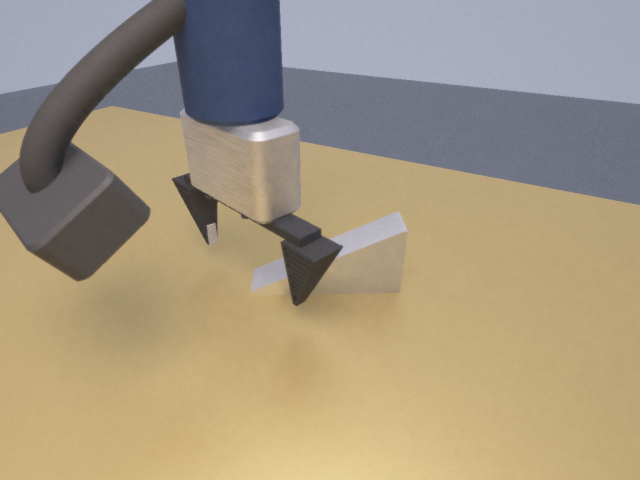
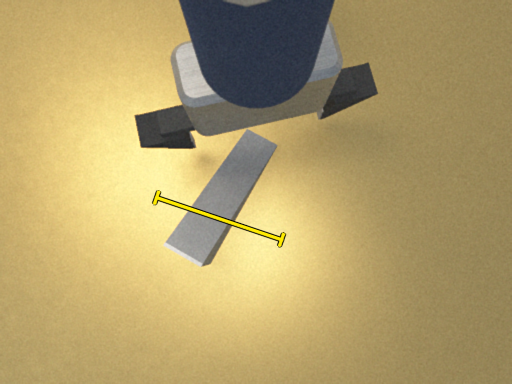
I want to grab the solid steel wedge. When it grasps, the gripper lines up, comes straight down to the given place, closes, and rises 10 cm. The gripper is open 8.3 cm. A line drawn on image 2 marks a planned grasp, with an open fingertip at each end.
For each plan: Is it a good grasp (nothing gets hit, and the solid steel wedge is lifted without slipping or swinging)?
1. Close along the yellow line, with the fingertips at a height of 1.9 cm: Yes
